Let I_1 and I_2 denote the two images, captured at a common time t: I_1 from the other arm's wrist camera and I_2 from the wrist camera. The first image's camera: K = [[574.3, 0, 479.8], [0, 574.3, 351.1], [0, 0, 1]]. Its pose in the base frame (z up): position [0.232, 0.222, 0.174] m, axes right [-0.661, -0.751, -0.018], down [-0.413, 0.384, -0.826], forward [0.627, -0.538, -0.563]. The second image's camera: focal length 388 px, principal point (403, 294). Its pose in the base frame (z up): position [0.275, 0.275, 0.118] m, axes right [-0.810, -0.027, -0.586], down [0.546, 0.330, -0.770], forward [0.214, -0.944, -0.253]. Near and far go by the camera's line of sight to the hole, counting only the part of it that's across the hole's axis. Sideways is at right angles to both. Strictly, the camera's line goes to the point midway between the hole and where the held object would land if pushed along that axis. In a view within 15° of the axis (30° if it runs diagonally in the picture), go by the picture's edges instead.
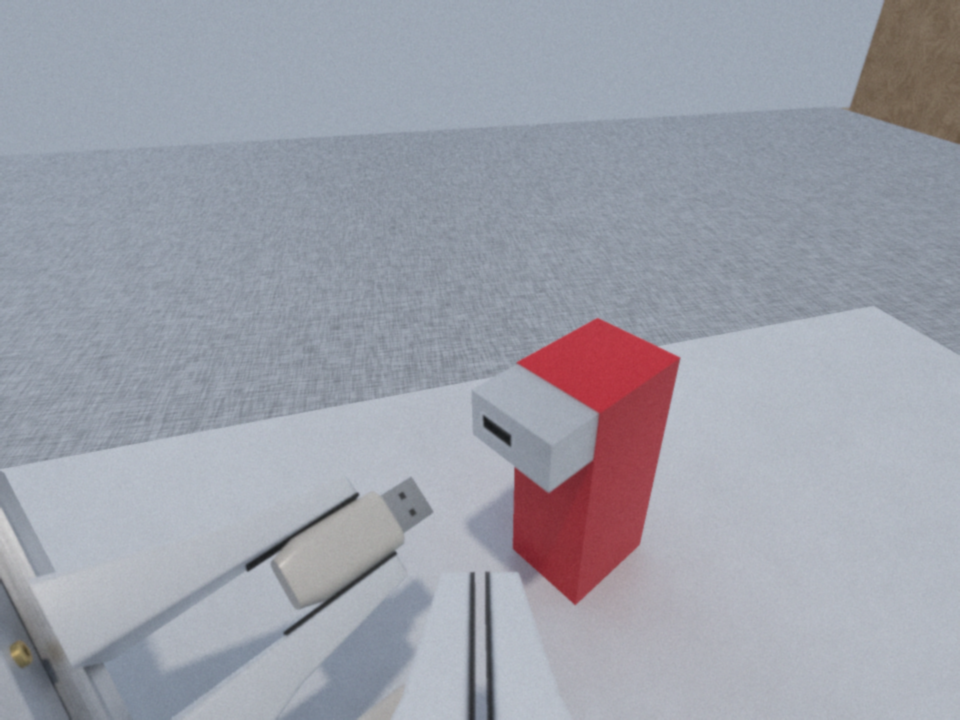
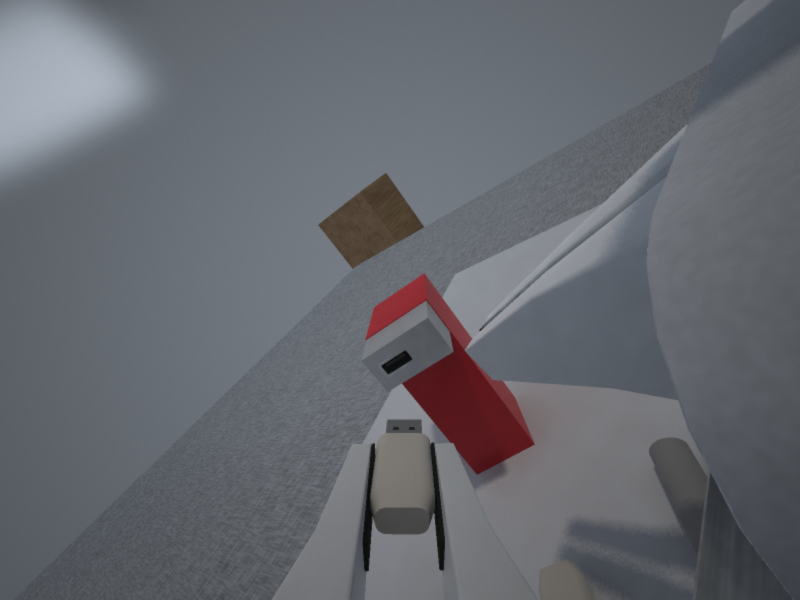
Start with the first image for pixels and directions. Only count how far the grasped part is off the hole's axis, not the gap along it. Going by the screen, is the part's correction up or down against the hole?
The correction is up on the screen.
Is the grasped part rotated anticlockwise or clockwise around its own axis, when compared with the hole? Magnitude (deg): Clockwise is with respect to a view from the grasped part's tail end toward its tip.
Clockwise, 36°
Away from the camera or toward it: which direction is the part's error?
Away from the camera.
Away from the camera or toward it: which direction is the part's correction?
Toward the camera.
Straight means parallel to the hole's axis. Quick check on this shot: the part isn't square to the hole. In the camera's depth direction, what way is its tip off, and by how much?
Away from the camera, 6°
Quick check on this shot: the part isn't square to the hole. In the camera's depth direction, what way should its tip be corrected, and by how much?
Toward the camera, 6°
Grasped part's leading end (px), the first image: (420, 496)
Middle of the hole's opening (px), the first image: (496, 430)
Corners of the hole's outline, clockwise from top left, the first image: (482, 413), (511, 434), (511, 448), (482, 426)
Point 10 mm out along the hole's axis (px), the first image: (471, 446)
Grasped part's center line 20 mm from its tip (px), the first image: (362, 534)
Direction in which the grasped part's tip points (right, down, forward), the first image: [0.70, -0.35, 0.63]
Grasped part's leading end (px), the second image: (404, 424)
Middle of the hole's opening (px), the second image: (396, 362)
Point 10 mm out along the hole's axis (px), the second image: (395, 375)
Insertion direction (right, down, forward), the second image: [0.03, -0.33, 0.94]
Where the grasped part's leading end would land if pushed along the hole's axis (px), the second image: (405, 381)
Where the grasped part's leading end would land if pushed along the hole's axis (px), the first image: (491, 449)
